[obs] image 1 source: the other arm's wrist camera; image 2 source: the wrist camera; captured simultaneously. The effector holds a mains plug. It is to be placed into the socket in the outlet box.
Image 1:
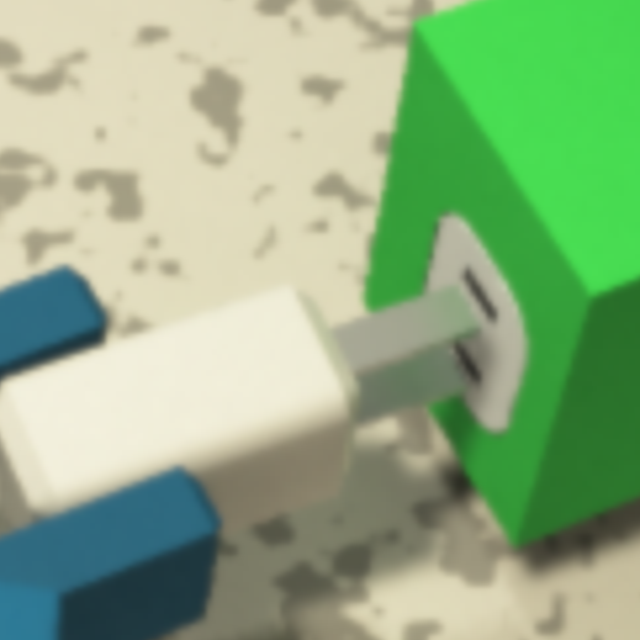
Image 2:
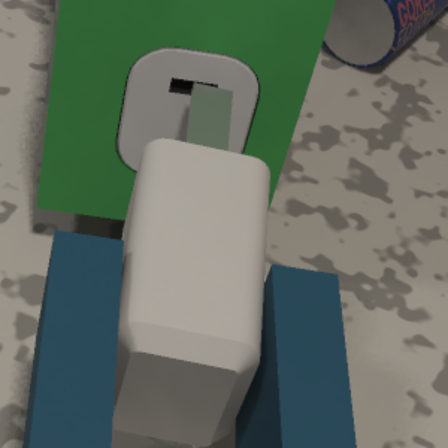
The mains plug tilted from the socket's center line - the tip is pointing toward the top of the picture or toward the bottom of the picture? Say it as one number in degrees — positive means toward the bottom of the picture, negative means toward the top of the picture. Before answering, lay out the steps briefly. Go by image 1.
Tip at [464, 337]
50 mm back along its center line: [67, 476]
If it were straight, that would be at [79, 490]
The difference has a component of 17.0 px toward the top of the picture
At about 8.86 px/mm, that's 17.0 / 8.86 = 1.9 mm
Its rear end leans asin(1.9 / 50) = 2° that way, so its tip points toward the bottom of the picture
Answer: 2

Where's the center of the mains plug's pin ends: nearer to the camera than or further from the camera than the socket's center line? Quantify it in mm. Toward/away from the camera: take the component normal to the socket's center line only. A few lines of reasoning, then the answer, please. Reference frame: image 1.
Image 1: tip at [464, 337], socket at [472, 326]
Image 2: tip at [203, 120], socket at [186, 120]
Let g be the gap along the axis, d the offset away from image 1's camera, and s the offset downward in image 1
s ≈ 0.8 mm
In image 1 it looks 1.3 mm out along the axis: 0.92 g + 0.38 d = 1.3
In image 2 it looks 2.8 mm across the axis (right is positive): -0.63 d + 0.78 s = 2.8
Solving: g = 2.8 mm, d = -3.5 mm
Answer: 3.5 mm nearer

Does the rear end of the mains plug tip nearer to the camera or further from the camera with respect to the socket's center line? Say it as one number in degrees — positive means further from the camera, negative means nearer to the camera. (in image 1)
4
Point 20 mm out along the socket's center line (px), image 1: [323, 385]
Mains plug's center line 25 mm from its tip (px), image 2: [191, 229]
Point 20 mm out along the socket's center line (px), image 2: [185, 201]
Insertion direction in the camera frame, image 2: [0.03, -0.76, 0.65]
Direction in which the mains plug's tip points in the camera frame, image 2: [0.11, -0.77, 0.62]
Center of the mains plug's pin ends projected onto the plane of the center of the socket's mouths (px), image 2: [203, 109]
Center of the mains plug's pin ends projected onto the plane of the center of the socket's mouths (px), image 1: [485, 329]

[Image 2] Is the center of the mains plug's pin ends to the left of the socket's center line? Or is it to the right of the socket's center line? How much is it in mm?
2.9 mm right

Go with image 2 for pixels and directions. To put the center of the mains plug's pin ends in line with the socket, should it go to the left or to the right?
Left
